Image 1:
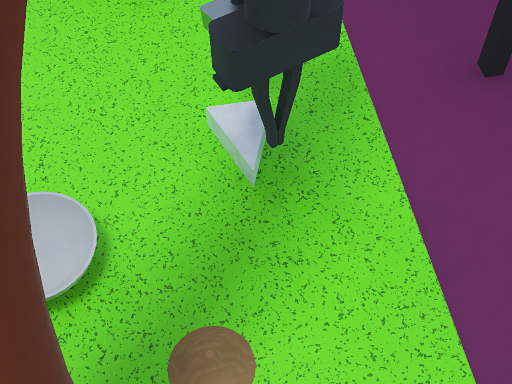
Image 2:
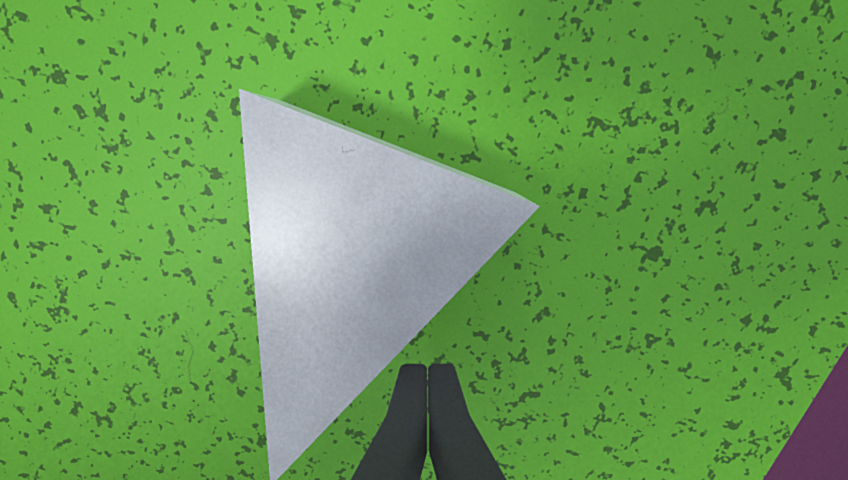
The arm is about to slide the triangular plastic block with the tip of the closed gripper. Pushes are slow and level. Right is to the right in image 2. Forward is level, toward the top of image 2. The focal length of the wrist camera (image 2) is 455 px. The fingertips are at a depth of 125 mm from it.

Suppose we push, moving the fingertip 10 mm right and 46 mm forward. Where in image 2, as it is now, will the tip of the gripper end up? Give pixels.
[466, 220]

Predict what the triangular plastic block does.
It slides, and turns counterclockwise by about 20° (seen from above).

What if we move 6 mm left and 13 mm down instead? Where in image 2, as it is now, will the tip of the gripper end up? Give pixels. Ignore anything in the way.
[408, 363]
